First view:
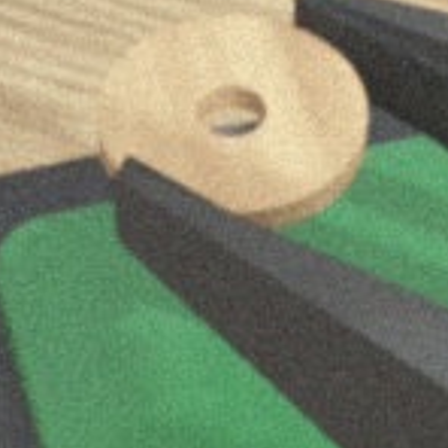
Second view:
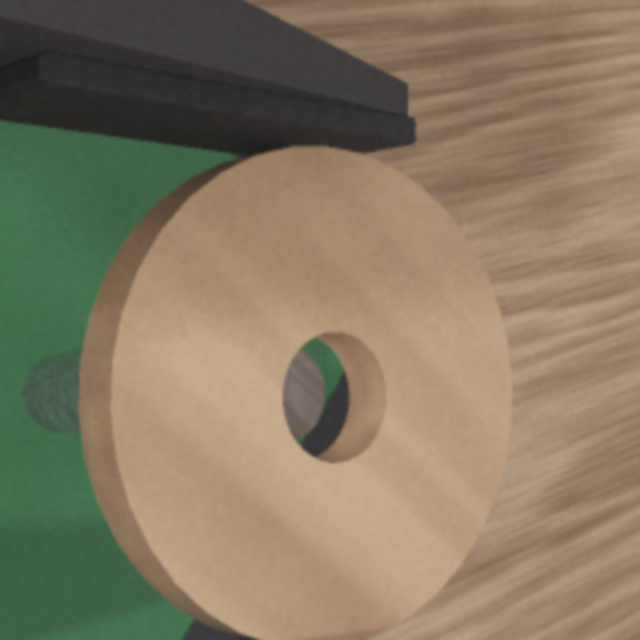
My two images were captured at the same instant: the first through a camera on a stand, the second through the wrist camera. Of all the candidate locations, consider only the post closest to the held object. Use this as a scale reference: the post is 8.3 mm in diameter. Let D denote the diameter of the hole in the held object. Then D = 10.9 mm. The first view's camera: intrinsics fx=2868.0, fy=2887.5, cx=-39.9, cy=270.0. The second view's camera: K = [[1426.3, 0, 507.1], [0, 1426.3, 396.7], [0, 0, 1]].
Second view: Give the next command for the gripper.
It's lined up and straight, so guide it straight on.
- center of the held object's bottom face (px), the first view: [231, 133]
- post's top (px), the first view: [229, 143]
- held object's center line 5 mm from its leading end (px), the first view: [231, 111]
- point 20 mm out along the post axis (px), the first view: [229, 52]
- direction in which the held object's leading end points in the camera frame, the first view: [0.07, 0.65, 0.76]
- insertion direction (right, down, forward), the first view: [0.07, 0.65, 0.76]
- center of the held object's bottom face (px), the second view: [299, 397]
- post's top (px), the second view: [286, 393]
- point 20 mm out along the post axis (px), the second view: [442, 392]
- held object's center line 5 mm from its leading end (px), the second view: [335, 397]
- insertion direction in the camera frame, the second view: [-0.71, 0.00, 0.71]
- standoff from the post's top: 2.0 mm
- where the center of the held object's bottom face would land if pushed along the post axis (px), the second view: [285, 397]
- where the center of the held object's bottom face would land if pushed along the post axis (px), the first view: [231, 142]
